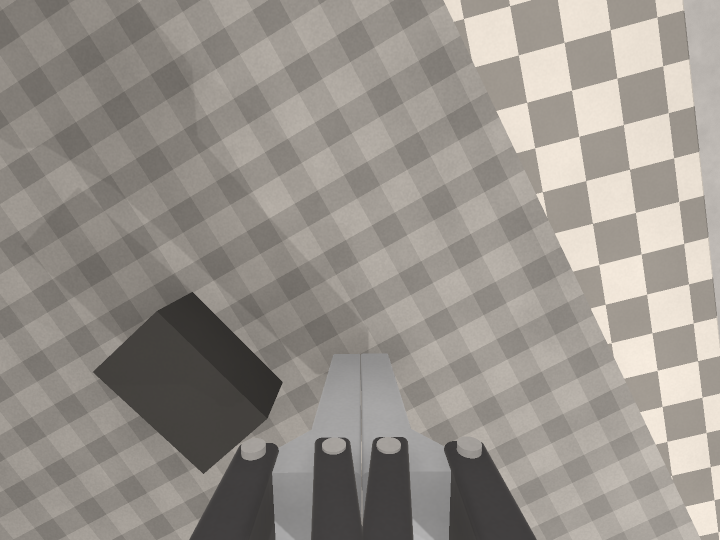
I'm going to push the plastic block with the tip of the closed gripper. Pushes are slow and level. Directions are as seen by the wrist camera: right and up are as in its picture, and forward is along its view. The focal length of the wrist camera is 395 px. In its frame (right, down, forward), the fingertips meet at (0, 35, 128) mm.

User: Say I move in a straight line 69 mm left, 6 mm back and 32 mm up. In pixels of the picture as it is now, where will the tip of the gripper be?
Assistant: (137, 278)

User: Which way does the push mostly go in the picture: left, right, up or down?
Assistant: left

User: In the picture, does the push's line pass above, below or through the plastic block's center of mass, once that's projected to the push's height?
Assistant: Above it

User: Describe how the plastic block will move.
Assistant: It slides, and turns counterclockwise by about 20° (seen from above).
